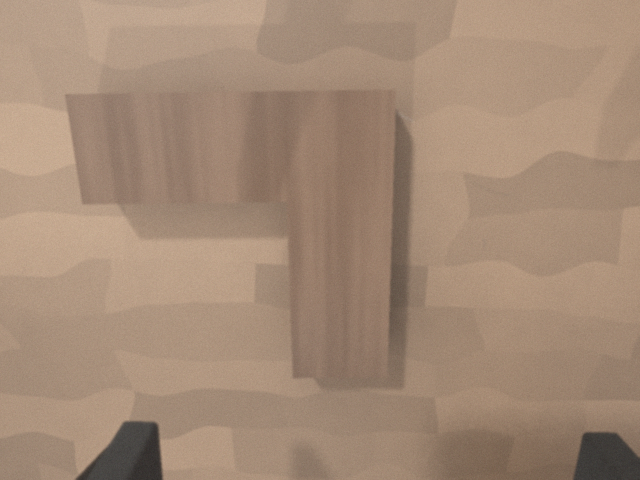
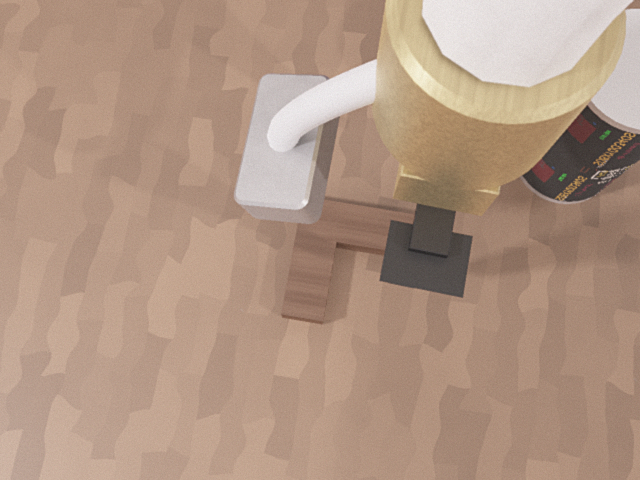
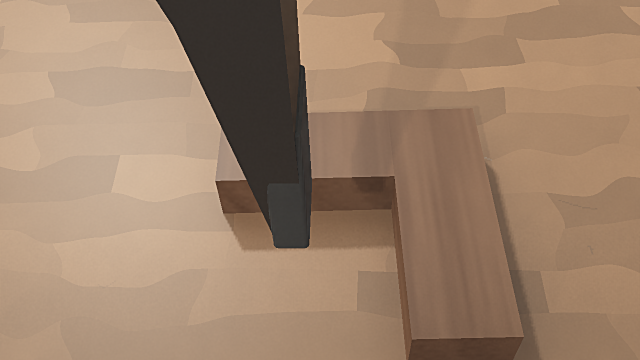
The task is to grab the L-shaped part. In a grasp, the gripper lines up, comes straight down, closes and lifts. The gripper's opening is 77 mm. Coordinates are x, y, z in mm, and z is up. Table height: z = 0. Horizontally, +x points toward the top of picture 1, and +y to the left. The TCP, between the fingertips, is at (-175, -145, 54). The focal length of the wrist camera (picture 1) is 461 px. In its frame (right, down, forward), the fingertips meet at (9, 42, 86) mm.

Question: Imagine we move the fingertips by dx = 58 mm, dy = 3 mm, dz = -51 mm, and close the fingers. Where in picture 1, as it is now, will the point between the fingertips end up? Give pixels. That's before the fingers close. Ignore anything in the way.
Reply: (343, 129)

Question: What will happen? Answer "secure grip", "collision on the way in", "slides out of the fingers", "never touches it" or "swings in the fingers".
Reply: collision on the way in

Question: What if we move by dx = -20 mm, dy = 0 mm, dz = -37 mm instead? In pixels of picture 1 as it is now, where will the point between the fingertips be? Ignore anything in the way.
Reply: (353, 421)
